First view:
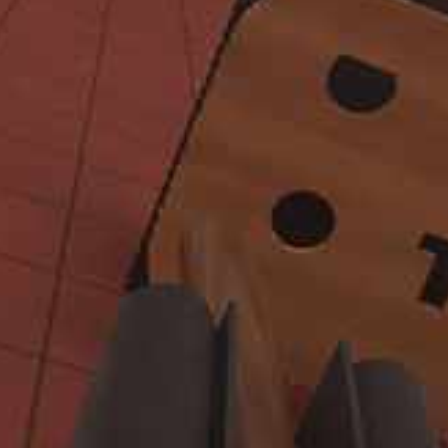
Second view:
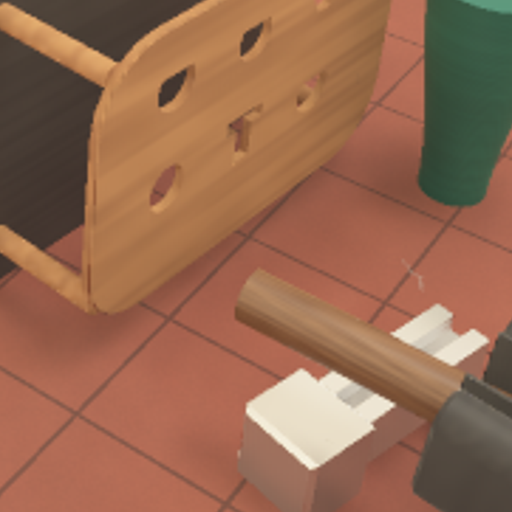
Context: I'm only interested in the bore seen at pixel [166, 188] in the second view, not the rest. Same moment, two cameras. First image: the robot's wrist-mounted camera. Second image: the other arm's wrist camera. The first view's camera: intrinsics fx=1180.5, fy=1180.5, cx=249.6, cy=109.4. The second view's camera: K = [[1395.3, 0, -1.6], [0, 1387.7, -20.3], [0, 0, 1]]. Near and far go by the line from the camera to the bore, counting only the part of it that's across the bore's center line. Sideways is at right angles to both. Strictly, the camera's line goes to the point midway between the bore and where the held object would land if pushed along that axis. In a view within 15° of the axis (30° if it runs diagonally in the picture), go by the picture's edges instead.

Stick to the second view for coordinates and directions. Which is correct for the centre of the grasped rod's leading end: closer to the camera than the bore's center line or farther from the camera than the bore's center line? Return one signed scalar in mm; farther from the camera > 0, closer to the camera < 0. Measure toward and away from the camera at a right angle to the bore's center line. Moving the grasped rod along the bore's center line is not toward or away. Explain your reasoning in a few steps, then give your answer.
The second view: tip at [248, 294], bore at [166, 188]
The first view: tip at [215, 251], bore at [302, 222]
Let g be the gap along the axis, d the offset away from the second view's camera, and s the offset downward in the second view
s ≈ 8.9 mm
In the second view it looks 21.6 mm out along the axis: 0.89 g + 0.46 d - 0.01 s = 21.6
In the first view it looks 3.6 mm out along the axis: 0.32 g + 0.89 d + 0.33 s = 3.6
Solving: g = 29.5 mm, d = -9.8 mm
Answer: -9.8
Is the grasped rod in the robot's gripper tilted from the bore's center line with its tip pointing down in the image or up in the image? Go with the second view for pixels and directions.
down
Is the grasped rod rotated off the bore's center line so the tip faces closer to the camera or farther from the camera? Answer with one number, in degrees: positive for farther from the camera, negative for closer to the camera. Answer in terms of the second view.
-7
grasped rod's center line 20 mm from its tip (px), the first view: [225, 321]
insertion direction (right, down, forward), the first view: [0.03, -0.23, 0.97]
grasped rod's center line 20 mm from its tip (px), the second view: [353, 348]
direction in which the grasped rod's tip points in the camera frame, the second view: [-0.79, -0.34, 0.50]
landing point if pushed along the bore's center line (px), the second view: [122, 215]
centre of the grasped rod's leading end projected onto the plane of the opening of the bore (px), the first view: [226, 186]
